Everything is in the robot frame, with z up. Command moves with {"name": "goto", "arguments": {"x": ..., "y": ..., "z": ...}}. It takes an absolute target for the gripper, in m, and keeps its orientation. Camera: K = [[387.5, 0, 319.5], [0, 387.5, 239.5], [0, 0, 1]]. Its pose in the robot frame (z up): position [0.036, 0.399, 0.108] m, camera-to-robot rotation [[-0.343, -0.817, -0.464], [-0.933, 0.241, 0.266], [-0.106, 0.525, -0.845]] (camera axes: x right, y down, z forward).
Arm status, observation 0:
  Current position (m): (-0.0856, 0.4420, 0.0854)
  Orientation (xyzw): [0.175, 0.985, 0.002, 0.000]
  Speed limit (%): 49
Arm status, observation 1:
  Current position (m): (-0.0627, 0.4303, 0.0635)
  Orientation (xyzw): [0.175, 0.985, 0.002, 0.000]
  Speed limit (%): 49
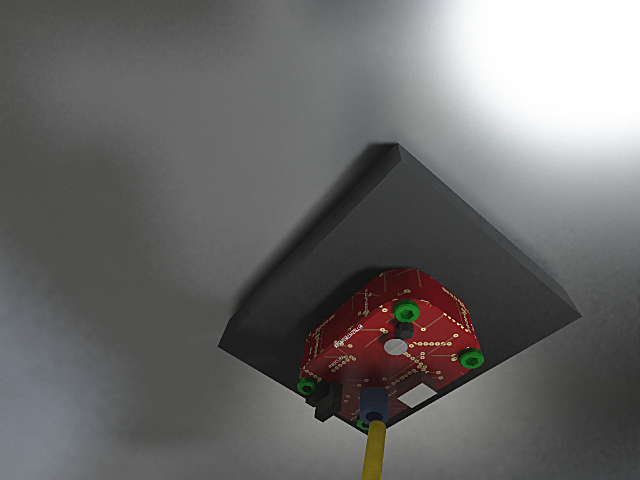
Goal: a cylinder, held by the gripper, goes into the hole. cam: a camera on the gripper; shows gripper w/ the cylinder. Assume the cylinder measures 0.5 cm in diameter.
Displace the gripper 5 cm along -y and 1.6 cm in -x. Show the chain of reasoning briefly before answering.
Now at (-0.0627, 0.4303, 0.0635)
Move by (-0.0160, -0.0500, 0.0000)
x: -0.0627 - 0.0160 = -0.0787
y: 0.4303 - 0.0500 = 0.3803
z: 0.0635 + 0.0000 = 0.0635
Answer: {"name": "goto", "arguments": {"x": -0.0787, "y": 0.3803, "z": 0.0635}}
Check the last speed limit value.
49%
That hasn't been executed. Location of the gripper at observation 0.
(-0.0856, 0.4420, 0.0854)
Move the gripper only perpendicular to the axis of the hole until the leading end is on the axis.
{"name": "goto", "arguments": {"x": -0.0611, "y": 0.4309, "z": 0.0635}}
